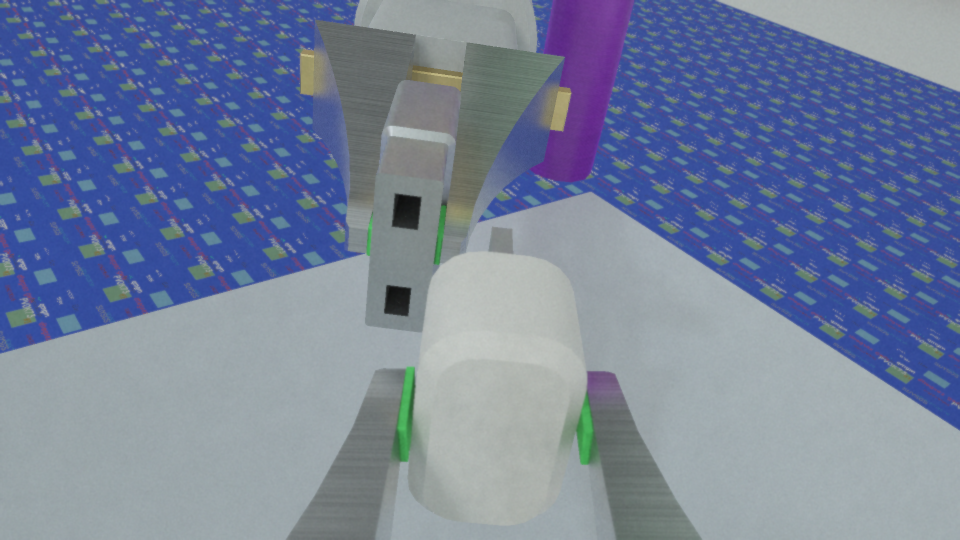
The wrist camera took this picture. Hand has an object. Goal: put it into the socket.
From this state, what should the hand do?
Move the object 19.4 mm to the left and 1.9 mm toward the viewer. Then guide it straight in.
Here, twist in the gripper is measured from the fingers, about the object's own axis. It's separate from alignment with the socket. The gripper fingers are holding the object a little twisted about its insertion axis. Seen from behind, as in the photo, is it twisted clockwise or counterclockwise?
Clockwise
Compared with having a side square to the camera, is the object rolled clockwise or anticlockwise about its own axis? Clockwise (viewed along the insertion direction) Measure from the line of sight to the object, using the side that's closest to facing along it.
clockwise
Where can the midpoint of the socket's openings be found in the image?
(401, 258)
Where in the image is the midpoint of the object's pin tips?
(493, 285)
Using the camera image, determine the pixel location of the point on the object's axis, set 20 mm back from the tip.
(492, 346)
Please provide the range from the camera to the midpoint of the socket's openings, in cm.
15.4 cm
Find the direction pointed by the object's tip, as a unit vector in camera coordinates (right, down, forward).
[0.02, -0.54, 0.84]
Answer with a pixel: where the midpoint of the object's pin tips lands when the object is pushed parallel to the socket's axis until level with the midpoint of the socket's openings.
(493, 274)
